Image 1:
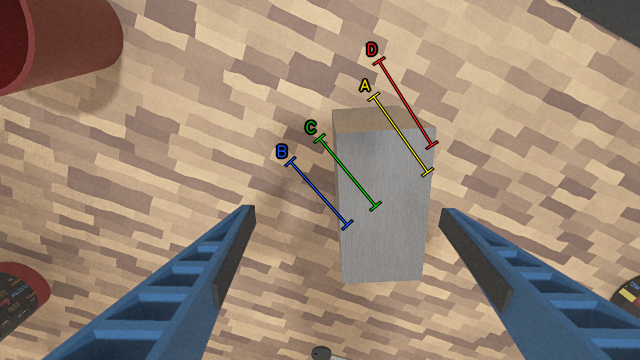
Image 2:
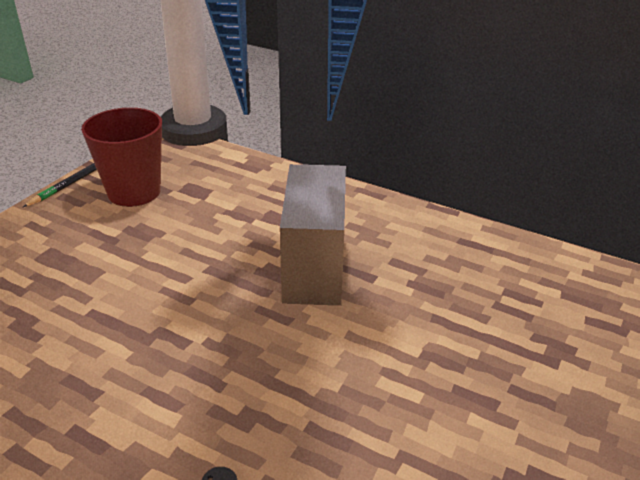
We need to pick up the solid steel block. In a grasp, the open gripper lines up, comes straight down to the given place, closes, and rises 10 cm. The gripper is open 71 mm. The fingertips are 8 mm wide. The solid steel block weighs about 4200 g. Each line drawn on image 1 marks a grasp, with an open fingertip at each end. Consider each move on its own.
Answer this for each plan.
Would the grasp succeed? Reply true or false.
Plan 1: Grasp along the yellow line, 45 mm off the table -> false
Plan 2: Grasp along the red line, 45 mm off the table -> false
